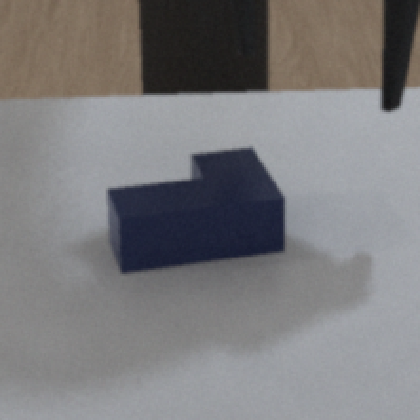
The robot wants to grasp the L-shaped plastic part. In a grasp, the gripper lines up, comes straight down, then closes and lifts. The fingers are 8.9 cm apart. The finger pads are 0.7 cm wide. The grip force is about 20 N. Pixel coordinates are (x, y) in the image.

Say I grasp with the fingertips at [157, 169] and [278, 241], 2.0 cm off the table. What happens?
It's held firmly, and lifts cleanly.
